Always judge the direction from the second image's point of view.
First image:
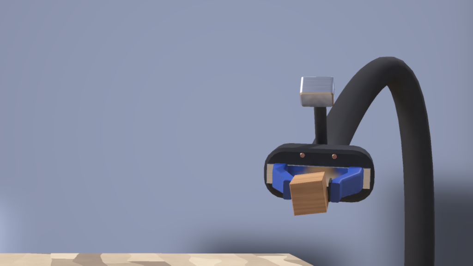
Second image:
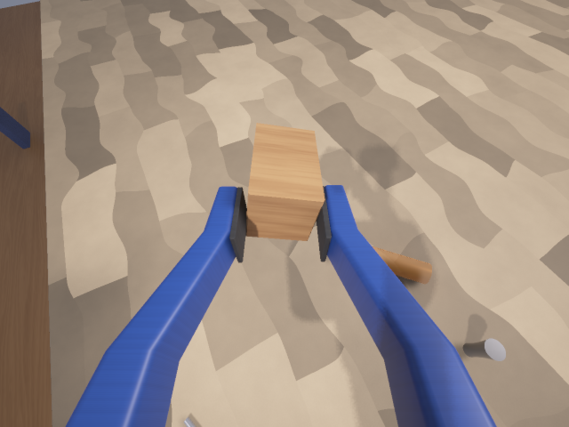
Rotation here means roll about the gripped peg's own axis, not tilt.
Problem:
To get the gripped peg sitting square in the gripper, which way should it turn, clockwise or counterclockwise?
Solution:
counterclockwise
